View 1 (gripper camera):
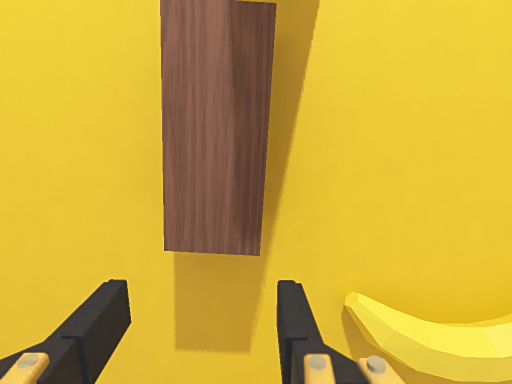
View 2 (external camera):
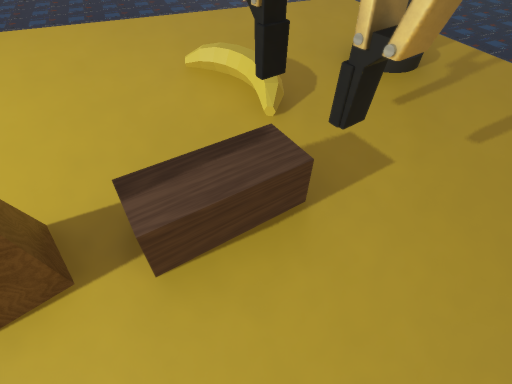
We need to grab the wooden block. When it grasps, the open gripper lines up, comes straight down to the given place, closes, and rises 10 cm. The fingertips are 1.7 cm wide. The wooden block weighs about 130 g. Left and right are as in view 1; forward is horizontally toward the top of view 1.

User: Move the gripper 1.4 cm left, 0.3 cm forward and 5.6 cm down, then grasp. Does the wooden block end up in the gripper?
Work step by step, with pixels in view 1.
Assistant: Open fingertips: (143, 240) and (246, 240)
Their height above the table: 1.5 cm
Way in: a finger hits the wooden block at (257, 243).
Answer: No.

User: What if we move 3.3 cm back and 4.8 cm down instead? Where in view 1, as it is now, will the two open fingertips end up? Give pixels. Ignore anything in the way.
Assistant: (168, 302) and (270, 302)

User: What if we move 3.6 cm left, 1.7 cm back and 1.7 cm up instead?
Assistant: (16, 370) and (180, 371)
